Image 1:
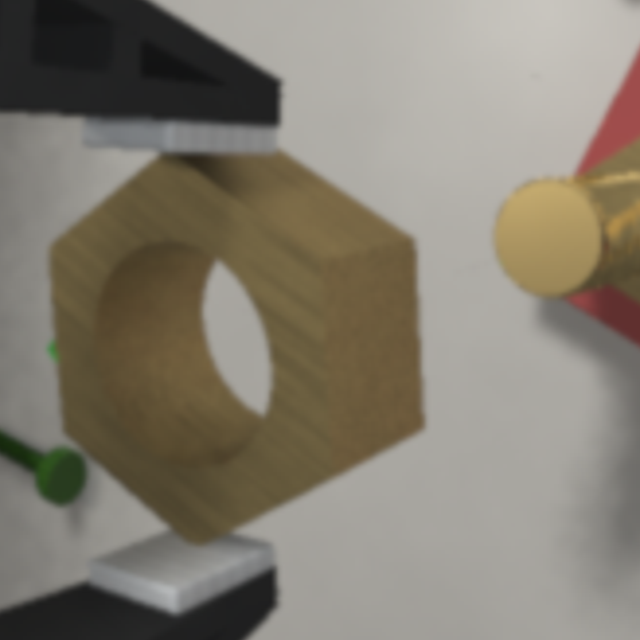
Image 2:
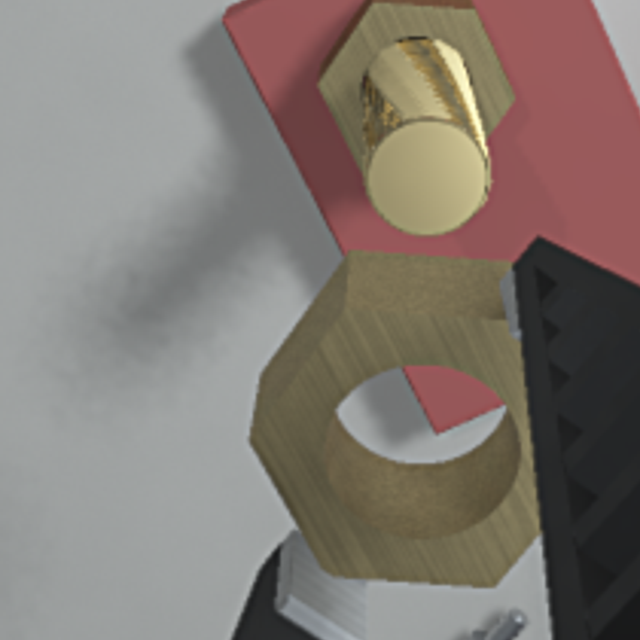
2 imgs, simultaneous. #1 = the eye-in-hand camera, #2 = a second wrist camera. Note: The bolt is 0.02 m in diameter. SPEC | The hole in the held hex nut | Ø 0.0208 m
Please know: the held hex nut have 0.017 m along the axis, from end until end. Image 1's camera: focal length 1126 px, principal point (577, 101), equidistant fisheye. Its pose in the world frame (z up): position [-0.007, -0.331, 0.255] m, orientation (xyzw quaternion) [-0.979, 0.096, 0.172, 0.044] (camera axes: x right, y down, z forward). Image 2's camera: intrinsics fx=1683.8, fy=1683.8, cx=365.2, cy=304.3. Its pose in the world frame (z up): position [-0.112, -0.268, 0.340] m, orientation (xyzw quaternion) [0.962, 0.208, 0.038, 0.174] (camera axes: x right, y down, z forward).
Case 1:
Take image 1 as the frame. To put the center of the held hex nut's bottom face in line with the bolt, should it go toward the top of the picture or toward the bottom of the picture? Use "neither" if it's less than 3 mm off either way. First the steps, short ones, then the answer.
Leading end at (283, 325), bolt at (547, 238)
Gap along the axis ≈ 71.4 mm
Pushed straight on, it lands at (545, 269)
Its miss has a component of 29.6 px toward the bottom of the picture
Scale that way ≈ 6.31 px/mm
Offset = 29.6 / 6.31 = 4.7 mm
Answer: Up

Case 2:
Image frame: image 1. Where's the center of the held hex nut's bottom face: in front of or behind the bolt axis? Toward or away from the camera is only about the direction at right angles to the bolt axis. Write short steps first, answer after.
Image 1: leading end at (283, 325), bolt at (547, 238)
Image 2: leading end at (420, 384), bolt at (427, 178)
Let g be the gap along the axis, d the offset away from image 1's camera, and s the offset downward in image 1
s ≈ 4.7 mm
In image 1 it looks 28.0 mm out along the axis: 0.38 g + 0.93 d - 0.03 s = 28.0
In image 2 it looks 23.3 mm out along the axis: 0.28 g - 0.49 d + 0.83 s = 23.3
Solving: g = 71.3 mm, d = 1.1 mm
Answer: Behind
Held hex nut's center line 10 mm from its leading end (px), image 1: (223, 343)
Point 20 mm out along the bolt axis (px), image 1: (495, 246)
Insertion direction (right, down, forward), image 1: [0.35, 0.05, 0.94]
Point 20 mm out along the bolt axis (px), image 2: (432, 217)
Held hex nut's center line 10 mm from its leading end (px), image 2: (421, 423)
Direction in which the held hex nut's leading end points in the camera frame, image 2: [0.02, -0.39, 0.92]
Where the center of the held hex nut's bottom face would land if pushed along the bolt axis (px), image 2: (406, 201)

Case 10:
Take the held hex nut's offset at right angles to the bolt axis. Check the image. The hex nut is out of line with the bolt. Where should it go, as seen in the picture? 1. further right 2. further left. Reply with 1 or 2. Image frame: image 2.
1

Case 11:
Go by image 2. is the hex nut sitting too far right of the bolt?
no
